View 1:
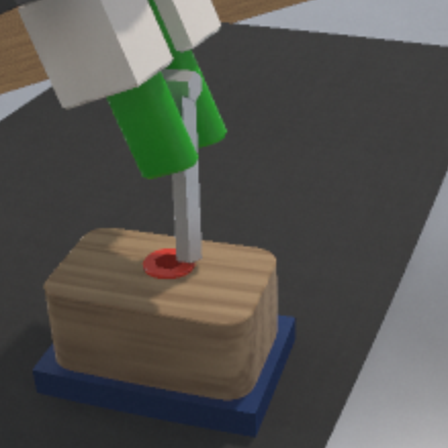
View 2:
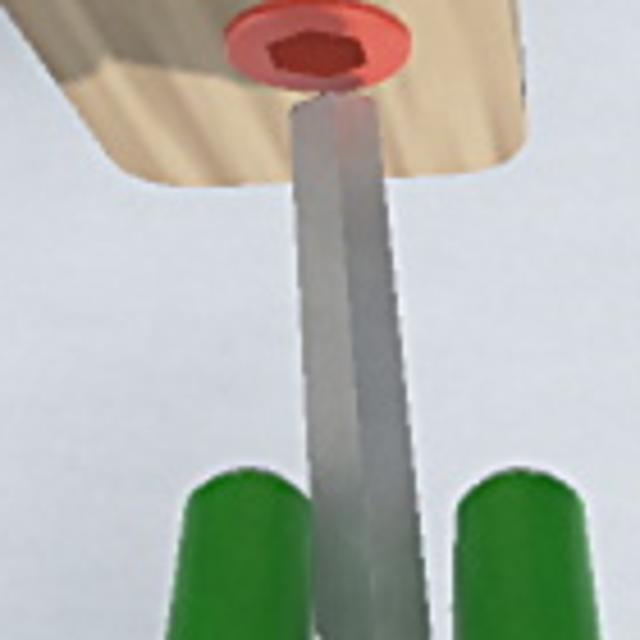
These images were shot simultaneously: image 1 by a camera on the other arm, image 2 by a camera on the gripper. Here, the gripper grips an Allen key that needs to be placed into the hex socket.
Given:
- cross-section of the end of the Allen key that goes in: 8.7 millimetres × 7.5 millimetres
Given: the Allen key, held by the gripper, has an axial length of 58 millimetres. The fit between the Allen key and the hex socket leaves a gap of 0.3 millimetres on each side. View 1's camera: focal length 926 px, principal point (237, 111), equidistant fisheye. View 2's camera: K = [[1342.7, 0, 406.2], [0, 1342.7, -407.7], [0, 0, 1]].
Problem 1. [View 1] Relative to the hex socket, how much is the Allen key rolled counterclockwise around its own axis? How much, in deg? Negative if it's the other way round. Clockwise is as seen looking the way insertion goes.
-8
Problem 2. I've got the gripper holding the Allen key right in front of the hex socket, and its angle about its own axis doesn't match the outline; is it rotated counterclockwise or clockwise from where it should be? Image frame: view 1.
It's rotated 8° clockwise from where it should be.
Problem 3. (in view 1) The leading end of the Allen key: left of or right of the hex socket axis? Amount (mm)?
Right, 6.1 mm
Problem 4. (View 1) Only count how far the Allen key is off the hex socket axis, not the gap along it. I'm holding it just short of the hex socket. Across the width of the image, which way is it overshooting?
To the right.
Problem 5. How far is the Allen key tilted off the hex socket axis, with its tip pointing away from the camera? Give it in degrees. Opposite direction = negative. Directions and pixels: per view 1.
-7
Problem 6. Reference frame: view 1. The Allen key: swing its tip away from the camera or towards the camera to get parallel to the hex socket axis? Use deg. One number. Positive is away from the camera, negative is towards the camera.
7
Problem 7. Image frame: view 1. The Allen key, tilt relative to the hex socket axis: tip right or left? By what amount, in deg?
Left, 1 degree
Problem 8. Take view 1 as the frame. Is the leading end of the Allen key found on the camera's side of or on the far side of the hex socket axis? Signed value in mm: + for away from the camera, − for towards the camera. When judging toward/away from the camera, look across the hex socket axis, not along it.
-2.1
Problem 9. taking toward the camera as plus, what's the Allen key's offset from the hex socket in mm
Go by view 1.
+2.1 mm
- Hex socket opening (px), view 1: (168, 261)
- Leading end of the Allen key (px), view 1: (189, 258)
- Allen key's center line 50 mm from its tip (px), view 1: (181, 96)
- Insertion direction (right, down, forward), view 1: [0.03, 0.92, 0.40]
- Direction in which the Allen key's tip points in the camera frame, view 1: [0.02, 0.96, 0.28]
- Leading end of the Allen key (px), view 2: (333, 110)
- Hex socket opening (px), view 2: (317, 54)
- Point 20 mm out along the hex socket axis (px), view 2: (305, 313)
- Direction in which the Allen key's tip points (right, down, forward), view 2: [-0.11, -0.67, 0.73]
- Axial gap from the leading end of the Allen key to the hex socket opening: 2.0 mm
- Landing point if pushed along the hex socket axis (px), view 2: (333, 88)
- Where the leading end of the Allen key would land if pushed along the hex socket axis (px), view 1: (189, 263)
